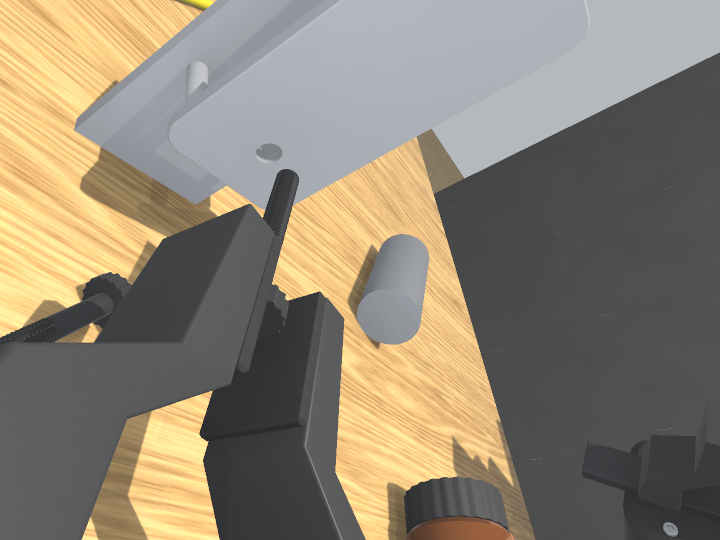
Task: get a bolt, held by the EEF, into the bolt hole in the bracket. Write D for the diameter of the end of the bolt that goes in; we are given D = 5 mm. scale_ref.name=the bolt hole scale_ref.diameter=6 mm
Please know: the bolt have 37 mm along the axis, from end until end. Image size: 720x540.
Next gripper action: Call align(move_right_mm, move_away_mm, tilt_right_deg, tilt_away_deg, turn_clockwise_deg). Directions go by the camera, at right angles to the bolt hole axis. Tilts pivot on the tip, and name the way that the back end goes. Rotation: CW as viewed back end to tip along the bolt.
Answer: align(-3.6, -0.1, 14, 12, 0)

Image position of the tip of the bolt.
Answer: [288, 177]

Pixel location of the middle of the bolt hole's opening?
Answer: [269, 153]

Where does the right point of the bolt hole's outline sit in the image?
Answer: [282, 152]

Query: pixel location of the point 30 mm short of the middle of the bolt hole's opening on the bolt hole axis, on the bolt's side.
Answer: [279, 269]

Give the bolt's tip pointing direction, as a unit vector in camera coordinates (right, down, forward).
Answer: [0.12, -0.67, 0.74]

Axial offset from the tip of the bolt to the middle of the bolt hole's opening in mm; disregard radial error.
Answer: 7.7 mm

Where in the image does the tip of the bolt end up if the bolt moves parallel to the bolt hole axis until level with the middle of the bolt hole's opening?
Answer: [285, 152]

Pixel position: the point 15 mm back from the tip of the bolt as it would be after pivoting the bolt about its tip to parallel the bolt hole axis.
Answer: [294, 235]
